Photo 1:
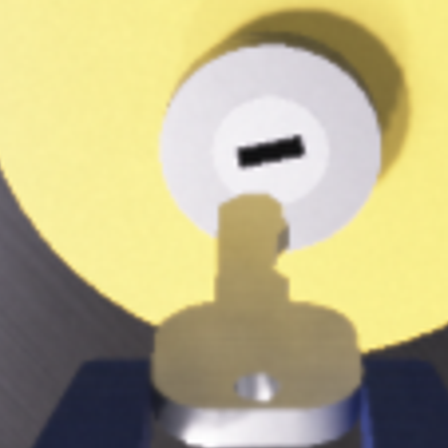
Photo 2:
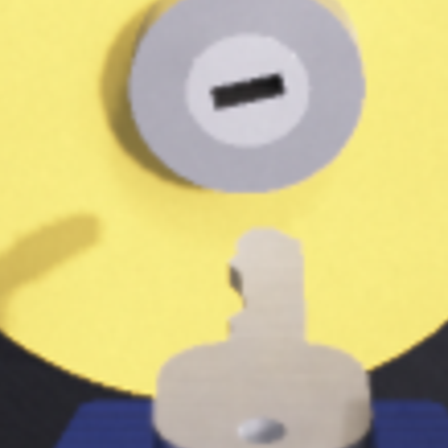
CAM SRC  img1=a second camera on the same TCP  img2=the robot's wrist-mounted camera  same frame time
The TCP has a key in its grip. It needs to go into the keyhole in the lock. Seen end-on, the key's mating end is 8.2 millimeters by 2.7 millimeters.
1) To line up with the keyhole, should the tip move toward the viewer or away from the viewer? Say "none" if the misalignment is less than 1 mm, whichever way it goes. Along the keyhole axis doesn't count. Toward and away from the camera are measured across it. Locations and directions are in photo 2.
toward

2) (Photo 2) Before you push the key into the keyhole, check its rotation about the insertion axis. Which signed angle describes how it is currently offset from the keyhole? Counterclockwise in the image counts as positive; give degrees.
-13°

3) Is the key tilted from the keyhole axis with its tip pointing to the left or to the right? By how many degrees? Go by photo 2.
1° right

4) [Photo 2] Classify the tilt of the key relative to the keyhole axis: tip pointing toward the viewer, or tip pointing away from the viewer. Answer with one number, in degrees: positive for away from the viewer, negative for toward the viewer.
4

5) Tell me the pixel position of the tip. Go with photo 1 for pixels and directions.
(257, 203)

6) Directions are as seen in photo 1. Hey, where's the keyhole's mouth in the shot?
(270, 152)

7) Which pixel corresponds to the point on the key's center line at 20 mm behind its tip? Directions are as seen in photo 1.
(257, 296)

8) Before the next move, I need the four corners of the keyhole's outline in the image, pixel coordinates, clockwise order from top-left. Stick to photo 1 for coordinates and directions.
(234, 148), (301, 133), (306, 156), (239, 170)

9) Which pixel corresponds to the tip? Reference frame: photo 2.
(262, 240)

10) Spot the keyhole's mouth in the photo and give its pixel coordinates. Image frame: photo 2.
(247, 91)

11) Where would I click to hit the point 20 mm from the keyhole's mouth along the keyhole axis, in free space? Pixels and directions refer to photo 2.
(250, 175)

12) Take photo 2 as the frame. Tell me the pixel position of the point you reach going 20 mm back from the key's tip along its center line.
(262, 336)

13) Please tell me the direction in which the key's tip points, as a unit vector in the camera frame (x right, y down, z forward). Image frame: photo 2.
[0.00, -0.49, 0.87]

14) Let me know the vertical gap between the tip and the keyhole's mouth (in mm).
26.2

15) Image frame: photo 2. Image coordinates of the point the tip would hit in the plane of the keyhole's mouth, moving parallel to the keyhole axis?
(257, 124)

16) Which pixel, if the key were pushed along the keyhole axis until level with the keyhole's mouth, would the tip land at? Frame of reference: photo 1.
(262, 119)
